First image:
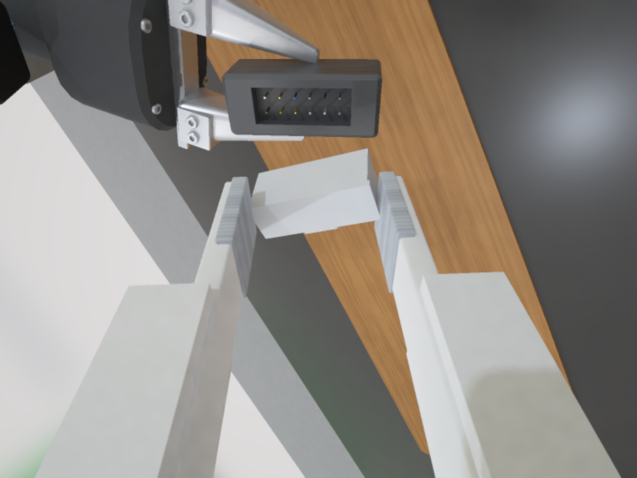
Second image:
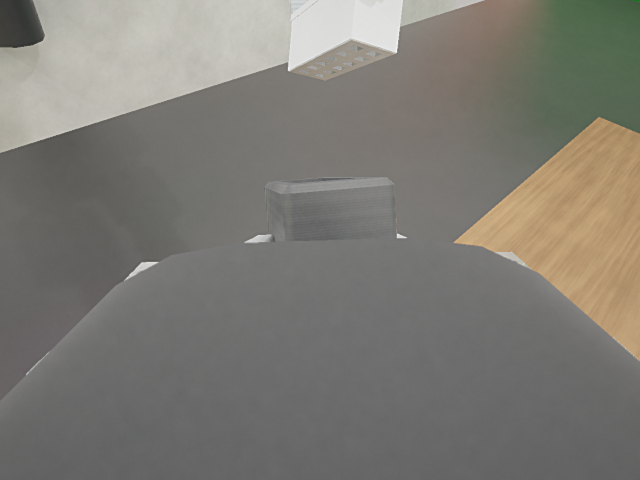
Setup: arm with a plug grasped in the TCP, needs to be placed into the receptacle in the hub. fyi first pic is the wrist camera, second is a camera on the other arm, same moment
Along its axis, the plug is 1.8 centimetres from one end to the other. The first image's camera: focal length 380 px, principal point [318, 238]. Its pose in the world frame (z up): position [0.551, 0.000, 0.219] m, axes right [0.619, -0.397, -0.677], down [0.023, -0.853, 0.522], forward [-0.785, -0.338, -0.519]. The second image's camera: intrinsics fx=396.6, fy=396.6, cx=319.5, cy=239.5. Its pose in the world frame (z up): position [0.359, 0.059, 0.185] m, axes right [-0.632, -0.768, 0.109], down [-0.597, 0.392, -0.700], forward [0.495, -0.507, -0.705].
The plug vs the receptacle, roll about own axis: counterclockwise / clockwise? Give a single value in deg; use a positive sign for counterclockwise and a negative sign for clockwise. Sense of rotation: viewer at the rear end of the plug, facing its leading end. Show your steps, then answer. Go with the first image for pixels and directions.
Across its leading end, its midline runs from [267, 187] to [373, 165]
Matched to the receptacle, that would run from [263, 175] to [374, 178]
So it's rolled about 17° counterclockwise
Final answer: 17
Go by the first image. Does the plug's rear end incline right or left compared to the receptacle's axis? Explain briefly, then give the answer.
Leading end at [318, 177]
10 mm back along its center line: [315, 196]
If it were straight, that would be at [314, 192]
The difference has a component of 1.8 px right
At about 3.03 px/mm, that's 1.8 / 3.03 = 0.6 mm
Its rear end leans asin(0.6 / 10) = 3° that way, so its leading end points left
Final answer: right
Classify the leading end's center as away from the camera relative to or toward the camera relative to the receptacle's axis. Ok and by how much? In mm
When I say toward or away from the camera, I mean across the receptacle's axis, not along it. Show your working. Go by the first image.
The first image: leading end at [318, 177], receptacle at [301, 107]
The second image: leading end at [336, 63], receptacle at [312, 180]
Let g be the gap along the axis, d the offset away from the first image's camera, and s the offset to the right in the first image
s ≈ 13.0 mm
In the first image it looks 19.1 mm out along the axis: 0.38 g + 0.92 d - 0.1 s = 19.1
In the second image it looks 33.9 mm out along the axis: 1.0 g + 0.02 s = 33.9
Solving: g = 33.6 mm, d = 8.3 mm
Final answer: away, 8.3 mm
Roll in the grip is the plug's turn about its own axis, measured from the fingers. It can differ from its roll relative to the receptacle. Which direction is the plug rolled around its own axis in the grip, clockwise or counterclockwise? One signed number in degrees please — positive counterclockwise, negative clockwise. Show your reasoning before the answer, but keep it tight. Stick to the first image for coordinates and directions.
Across its leading end, its midline runs from [267, 187] to [373, 165]
Square in the fingers, that would run from [262, 174] to [374, 179]
So it's rolled about 18° counterclockwise
Final answer: 18
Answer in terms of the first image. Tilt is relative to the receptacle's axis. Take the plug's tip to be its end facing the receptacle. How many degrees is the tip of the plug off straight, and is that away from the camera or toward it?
10°, toward the camera
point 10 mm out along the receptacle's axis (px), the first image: [297, 117]
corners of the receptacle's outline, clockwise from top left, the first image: [250, 87], [351, 88], [350, 126], [255, 124]
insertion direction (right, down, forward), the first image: [0.11, -0.63, 0.77]
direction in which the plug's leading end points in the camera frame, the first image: [0.09, -0.76, 0.64]
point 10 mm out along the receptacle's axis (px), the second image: [309, 144]
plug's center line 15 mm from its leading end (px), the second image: [341, 10]
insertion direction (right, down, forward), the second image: [0.07, 0.98, 0.17]
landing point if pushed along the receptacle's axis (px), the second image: [343, 176]
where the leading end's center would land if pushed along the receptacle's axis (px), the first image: [326, 135]
